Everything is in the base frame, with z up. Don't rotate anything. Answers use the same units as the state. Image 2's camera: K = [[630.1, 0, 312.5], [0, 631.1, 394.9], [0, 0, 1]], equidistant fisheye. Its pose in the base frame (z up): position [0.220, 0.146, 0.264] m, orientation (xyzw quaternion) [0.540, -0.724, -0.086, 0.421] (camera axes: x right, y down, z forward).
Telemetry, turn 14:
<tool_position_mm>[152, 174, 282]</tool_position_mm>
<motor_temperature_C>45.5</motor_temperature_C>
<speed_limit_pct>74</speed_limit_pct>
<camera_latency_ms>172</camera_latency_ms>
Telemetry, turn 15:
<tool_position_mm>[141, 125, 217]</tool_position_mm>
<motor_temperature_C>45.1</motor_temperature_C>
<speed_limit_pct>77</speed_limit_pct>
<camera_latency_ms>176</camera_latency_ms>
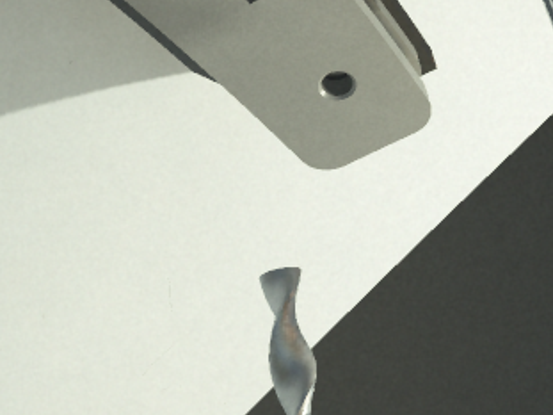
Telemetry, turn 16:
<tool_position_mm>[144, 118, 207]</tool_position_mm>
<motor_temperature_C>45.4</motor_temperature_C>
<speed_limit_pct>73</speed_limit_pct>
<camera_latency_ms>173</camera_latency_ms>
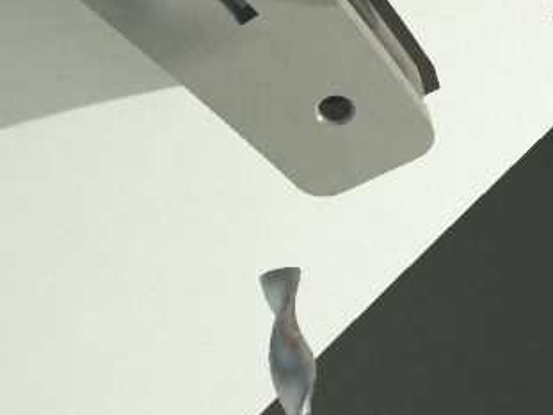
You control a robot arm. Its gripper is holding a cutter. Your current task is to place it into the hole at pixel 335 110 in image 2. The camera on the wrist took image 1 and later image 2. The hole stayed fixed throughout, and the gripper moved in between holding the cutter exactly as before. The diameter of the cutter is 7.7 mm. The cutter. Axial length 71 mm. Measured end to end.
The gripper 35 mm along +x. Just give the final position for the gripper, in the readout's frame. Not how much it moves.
[179, 118, 207]
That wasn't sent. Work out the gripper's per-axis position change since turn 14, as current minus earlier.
[-8, -56, -75]
